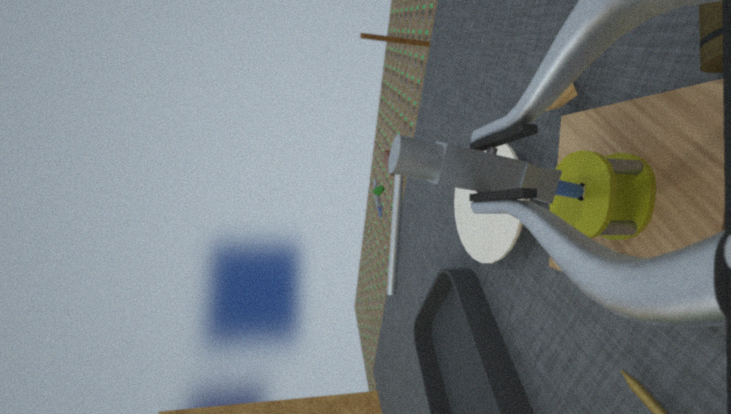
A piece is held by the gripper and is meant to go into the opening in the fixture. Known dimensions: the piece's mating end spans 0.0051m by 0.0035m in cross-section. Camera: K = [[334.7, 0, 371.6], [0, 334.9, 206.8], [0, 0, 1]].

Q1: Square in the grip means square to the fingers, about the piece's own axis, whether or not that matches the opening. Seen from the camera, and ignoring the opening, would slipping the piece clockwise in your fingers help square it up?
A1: No
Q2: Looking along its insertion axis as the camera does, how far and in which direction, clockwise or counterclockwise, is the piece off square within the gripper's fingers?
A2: It's 15° clockwise off square in the fingers.
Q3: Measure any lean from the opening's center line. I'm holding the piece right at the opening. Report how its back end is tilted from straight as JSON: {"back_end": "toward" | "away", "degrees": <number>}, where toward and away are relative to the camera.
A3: {"back_end": "toward", "degrees": 10}
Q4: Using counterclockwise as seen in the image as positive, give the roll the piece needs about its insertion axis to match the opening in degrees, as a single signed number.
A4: 8
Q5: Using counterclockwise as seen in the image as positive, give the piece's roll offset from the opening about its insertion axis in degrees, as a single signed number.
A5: -8
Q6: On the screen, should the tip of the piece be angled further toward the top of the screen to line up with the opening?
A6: Yes
